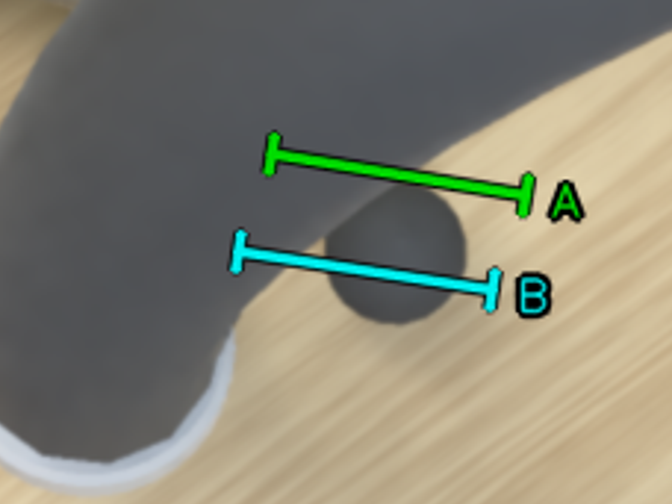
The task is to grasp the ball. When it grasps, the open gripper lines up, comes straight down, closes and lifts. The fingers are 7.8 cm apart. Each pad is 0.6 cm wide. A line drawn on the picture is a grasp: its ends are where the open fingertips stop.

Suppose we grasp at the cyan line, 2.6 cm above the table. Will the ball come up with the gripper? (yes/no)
yes
